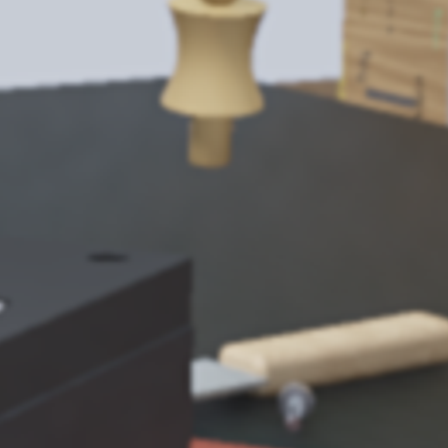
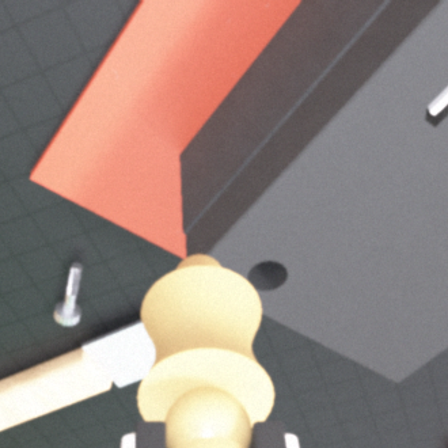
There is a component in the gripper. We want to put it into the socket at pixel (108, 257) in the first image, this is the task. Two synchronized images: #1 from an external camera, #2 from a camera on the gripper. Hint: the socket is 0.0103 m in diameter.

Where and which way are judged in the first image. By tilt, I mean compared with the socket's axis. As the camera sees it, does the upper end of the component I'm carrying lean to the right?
Yes

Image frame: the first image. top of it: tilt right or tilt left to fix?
left

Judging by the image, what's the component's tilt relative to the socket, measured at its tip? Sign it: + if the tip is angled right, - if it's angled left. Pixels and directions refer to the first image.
-1.7°

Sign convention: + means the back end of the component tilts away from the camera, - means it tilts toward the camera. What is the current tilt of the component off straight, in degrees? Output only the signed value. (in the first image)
-6.2

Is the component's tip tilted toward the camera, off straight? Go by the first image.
No.

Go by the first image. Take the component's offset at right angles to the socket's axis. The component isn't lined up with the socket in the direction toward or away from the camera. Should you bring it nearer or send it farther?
Farther

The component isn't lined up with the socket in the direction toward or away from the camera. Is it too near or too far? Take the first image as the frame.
Too near

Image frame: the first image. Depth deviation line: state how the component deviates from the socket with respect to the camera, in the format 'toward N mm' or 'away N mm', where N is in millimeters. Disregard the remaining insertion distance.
toward 23 mm

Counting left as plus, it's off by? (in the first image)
-24 mm

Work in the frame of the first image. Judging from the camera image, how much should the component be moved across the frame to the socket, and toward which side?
24 mm toward the left

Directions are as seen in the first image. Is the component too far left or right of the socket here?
right
